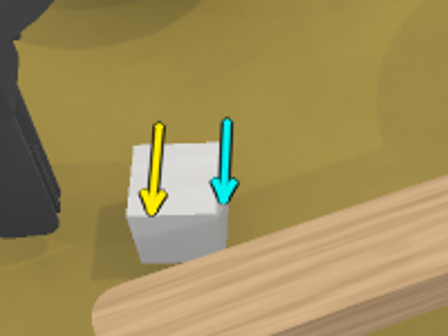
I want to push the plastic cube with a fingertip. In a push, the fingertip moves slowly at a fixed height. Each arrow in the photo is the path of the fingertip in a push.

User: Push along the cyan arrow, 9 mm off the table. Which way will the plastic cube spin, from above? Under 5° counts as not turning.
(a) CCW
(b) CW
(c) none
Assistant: b
